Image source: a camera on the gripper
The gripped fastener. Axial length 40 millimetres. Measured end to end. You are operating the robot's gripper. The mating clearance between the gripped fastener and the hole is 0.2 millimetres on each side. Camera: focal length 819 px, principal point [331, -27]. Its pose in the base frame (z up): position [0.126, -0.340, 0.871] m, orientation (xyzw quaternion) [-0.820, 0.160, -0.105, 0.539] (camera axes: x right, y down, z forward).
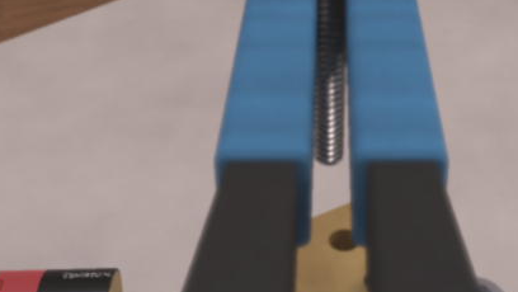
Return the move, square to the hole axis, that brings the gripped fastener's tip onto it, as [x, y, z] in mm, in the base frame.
[2.3, -1.1, 0.0]
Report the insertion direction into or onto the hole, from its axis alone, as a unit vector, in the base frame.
[0.00, 0.00, -1.00]
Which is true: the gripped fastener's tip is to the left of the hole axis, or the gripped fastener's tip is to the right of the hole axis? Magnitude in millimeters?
3 mm left
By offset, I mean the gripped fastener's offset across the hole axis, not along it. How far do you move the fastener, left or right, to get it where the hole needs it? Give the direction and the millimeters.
3 mm right
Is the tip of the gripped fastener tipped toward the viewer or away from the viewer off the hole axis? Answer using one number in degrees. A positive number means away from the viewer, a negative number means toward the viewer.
2
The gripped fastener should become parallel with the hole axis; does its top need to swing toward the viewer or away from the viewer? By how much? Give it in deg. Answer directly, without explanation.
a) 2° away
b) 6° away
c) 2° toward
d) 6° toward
a
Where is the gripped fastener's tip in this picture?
[328, 157]
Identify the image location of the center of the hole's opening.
[344, 240]
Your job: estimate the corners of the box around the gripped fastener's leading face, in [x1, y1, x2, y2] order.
[314, 148, 343, 166]
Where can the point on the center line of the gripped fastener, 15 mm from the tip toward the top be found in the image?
[330, 79]
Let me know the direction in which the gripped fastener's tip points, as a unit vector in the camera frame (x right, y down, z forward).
[-0.02, 0.90, 0.44]
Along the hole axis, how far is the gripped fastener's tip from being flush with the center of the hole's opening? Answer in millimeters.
17 mm
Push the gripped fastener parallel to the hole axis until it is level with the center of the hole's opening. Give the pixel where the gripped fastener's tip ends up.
[329, 239]
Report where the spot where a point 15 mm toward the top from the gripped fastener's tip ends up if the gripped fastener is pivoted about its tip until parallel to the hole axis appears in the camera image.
[328, 77]
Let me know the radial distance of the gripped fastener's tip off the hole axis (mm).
3
